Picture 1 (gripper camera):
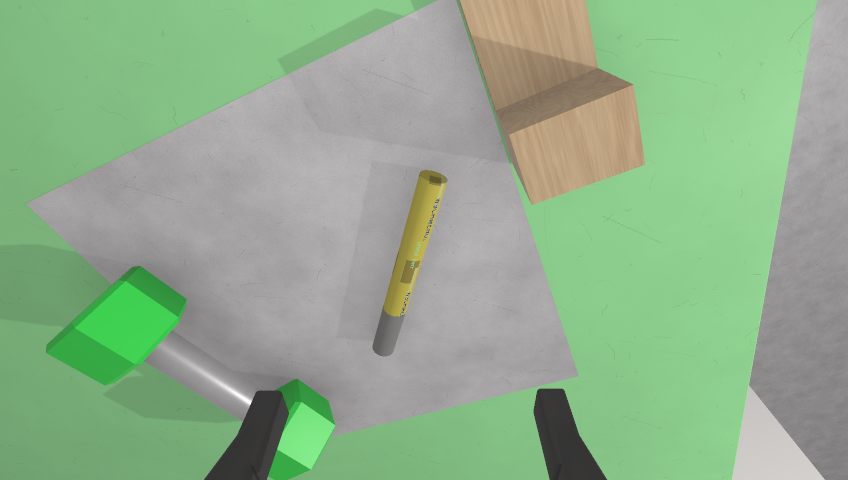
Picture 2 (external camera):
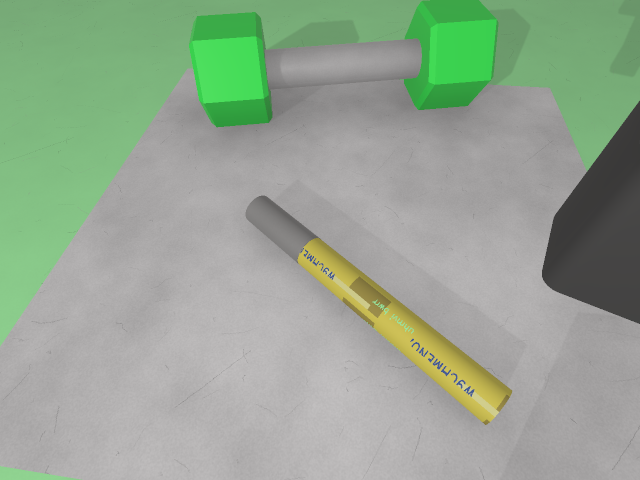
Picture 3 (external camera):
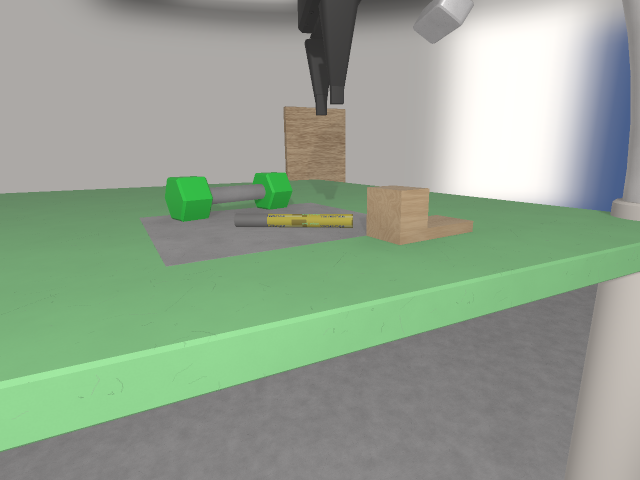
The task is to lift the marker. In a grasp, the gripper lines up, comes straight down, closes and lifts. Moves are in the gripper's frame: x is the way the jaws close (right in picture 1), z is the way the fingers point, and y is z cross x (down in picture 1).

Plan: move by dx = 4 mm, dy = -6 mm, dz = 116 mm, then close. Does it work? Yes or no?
No

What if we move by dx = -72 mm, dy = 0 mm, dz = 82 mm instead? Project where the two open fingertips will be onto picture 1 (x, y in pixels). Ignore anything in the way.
(197, 260) and (355, 258)

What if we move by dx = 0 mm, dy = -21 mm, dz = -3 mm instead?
(267, 366) and (545, 363)

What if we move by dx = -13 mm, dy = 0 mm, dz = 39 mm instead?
(285, 318) and (482, 315)
